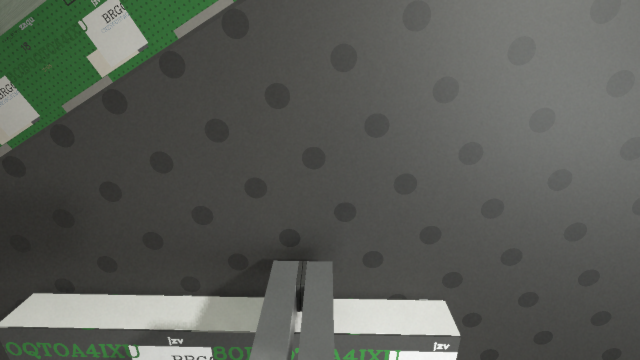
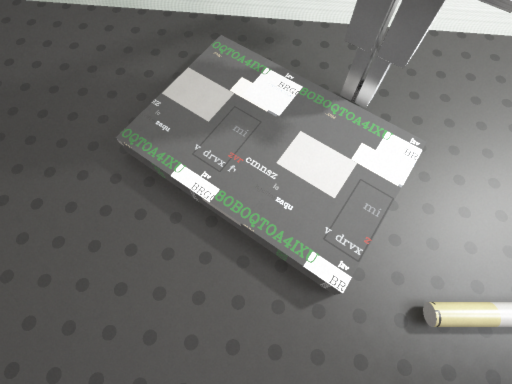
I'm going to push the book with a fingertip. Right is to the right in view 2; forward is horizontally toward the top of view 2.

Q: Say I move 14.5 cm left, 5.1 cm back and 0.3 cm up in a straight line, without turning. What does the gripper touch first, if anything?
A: The book
